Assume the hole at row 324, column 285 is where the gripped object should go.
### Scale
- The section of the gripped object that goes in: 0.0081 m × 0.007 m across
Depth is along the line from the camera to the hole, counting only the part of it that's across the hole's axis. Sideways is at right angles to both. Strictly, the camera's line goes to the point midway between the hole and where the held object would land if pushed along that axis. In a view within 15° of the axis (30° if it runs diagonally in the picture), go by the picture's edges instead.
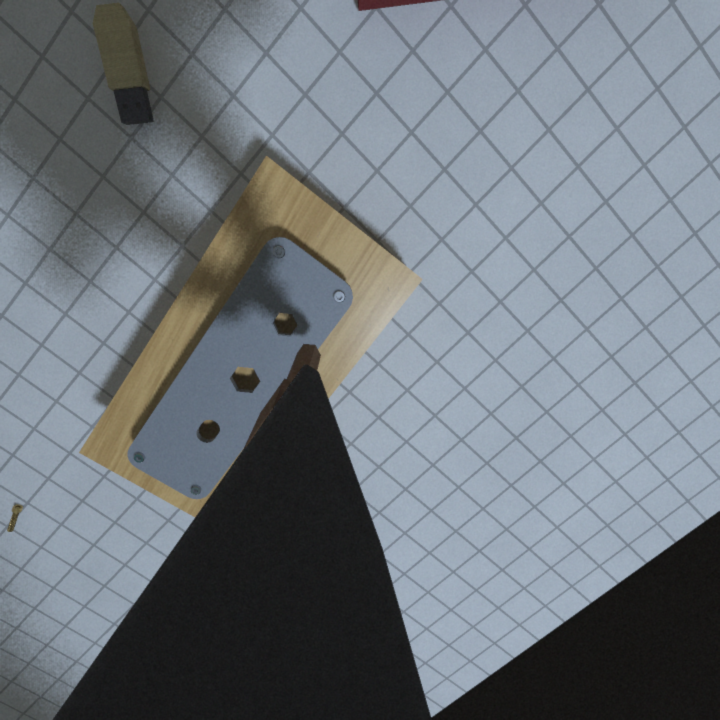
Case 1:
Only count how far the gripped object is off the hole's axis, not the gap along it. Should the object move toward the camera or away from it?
toward
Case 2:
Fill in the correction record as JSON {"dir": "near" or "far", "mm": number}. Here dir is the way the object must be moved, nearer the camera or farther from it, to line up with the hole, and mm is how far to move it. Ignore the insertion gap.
{"dir": "near", "mm": 1}
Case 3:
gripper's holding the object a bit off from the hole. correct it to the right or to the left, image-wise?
to the left
